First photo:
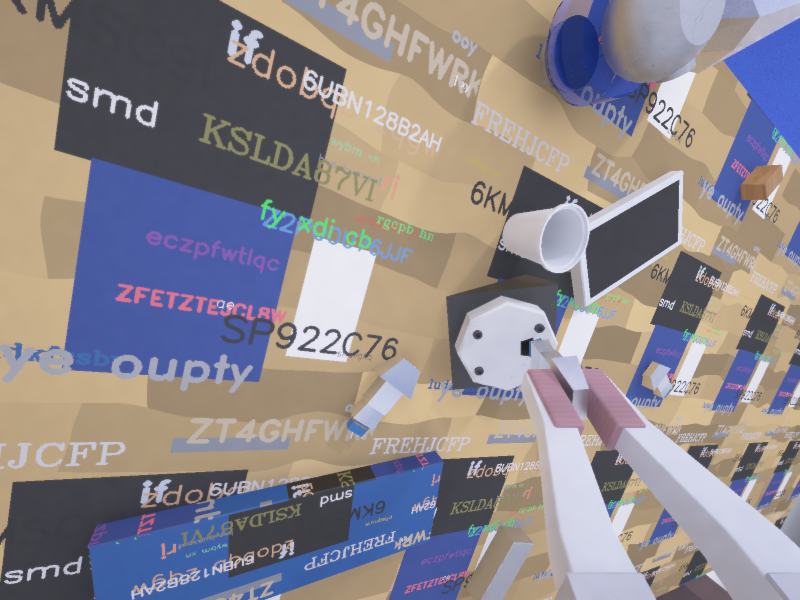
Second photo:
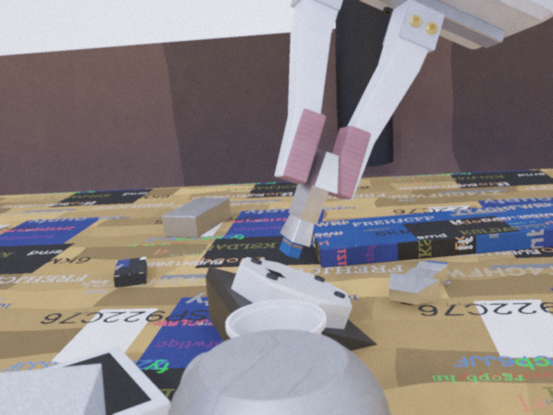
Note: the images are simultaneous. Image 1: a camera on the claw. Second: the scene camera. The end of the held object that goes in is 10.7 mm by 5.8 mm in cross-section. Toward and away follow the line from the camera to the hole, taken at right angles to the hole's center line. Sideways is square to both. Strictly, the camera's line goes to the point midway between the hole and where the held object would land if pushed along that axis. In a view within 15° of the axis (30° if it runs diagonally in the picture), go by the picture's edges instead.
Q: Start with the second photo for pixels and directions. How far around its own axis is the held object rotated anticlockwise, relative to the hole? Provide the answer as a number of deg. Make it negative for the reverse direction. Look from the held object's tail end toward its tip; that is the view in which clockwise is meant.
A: 0.3
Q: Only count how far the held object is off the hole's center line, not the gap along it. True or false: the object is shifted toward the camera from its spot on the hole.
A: True
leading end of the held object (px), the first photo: (534, 347)
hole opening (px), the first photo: (526, 347)
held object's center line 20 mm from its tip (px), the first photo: (551, 368)
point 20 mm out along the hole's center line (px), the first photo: (541, 367)
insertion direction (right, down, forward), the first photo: [0.00, -0.34, 0.94]
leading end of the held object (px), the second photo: (289, 254)
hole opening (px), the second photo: (276, 273)
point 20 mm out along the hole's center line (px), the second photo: (291, 230)
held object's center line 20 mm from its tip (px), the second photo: (305, 210)
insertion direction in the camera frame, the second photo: [-0.33, 0.94, 0.09]
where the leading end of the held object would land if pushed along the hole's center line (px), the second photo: (280, 277)
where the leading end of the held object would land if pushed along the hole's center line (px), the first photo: (526, 338)
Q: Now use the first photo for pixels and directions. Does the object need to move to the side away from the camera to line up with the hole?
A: Yes
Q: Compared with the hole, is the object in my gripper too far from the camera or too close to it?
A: It's too close to the camera.
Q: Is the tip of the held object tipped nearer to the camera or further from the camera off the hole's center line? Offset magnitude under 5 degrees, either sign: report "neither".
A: neither
